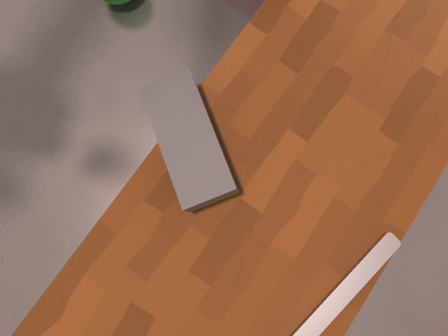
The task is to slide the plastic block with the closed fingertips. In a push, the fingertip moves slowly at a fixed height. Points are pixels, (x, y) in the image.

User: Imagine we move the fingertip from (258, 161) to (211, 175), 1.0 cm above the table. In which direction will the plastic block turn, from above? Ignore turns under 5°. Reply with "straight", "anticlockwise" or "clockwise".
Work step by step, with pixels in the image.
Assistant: In the image, it goes mostly left.
The center of mass is at (190, 141).
The push's line passes below the center of mass.
Pushing left, below the center of mass, turns it clockwise.
Answer: clockwise
